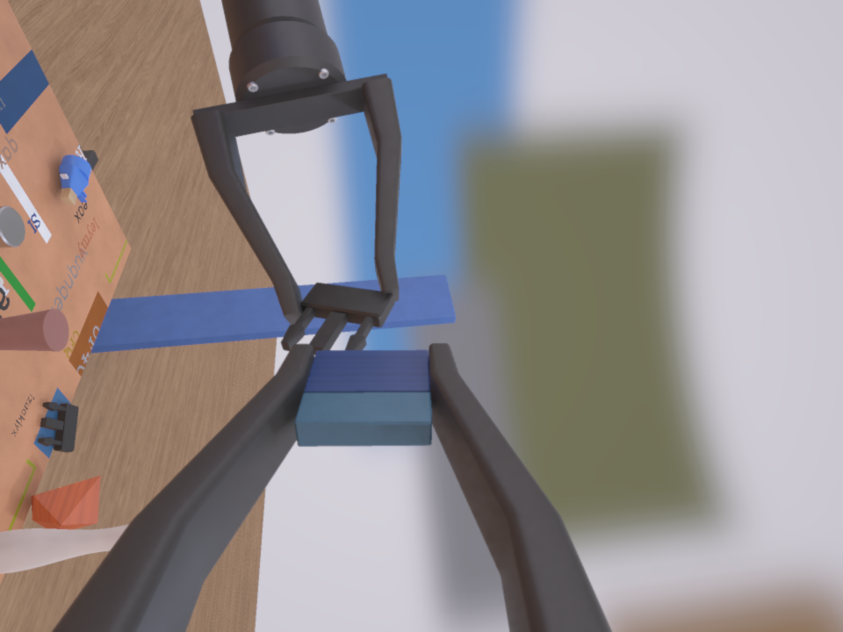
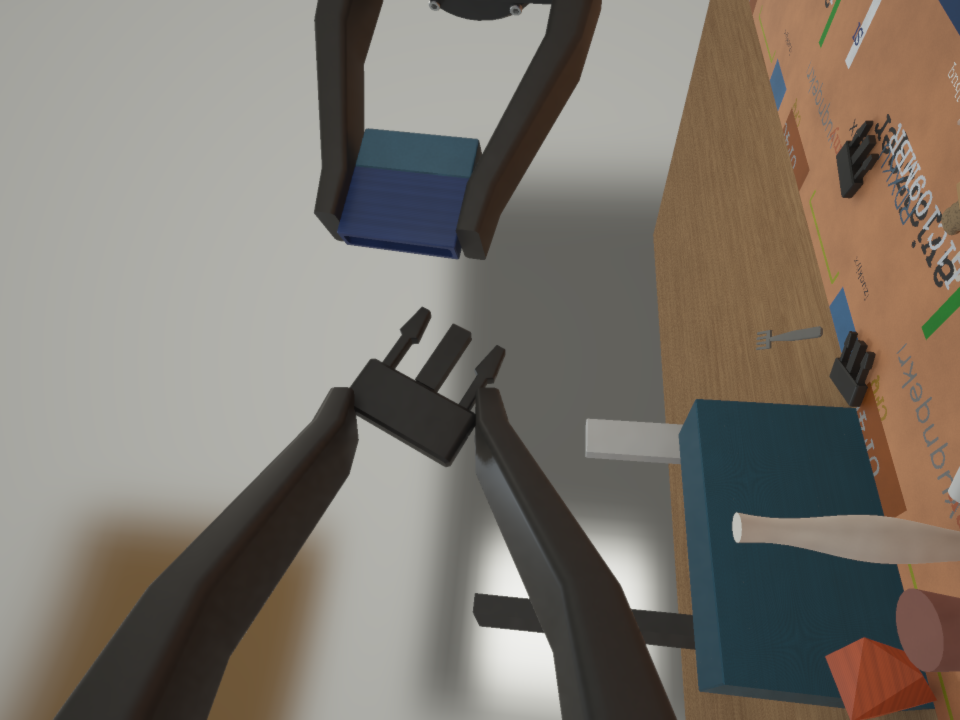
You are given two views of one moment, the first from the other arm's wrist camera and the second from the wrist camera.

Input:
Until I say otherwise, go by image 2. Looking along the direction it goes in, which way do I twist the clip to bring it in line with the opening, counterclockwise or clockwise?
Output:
Twist it 2° counterclockwise.
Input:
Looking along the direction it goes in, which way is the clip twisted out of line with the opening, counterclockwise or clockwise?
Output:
It's twisted 2° clockwise out of line.
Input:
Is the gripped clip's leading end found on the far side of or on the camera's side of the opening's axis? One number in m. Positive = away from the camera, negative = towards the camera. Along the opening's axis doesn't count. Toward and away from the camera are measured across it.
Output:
0.0028
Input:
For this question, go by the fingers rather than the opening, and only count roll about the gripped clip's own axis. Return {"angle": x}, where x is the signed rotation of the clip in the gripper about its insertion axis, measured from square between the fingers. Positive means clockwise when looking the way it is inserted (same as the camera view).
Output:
{"angle": -4}
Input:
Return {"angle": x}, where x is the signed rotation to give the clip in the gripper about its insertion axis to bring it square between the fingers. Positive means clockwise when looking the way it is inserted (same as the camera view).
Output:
{"angle": 4}
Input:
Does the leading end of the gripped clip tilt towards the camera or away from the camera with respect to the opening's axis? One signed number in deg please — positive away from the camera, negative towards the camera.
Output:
6
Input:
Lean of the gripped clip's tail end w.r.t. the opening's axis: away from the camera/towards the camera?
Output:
towards
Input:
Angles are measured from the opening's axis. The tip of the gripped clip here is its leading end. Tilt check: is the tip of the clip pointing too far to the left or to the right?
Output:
right
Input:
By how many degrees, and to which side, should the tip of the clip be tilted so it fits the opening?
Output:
21° to the left
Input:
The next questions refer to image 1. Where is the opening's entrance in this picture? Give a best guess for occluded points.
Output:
x=372, y=360
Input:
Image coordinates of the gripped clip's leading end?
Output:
x=316, y=352
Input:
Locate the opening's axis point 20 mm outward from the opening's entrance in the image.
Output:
x=376, y=332
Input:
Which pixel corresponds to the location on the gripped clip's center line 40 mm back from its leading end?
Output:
x=353, y=294
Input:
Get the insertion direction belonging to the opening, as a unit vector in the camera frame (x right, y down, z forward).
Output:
[0.02, 0.48, -0.88]
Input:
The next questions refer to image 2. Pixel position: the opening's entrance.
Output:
x=398, y=246
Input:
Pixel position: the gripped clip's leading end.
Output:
x=463, y=330
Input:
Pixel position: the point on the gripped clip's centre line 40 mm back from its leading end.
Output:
x=395, y=431
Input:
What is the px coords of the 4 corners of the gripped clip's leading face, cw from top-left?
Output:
x=421, y=305, x=505, y=349, x=505, y=355, x=423, y=313
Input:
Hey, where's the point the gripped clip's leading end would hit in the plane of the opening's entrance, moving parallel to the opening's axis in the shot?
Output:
x=476, y=269
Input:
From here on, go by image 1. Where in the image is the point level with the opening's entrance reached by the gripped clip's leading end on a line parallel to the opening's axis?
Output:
x=306, y=384
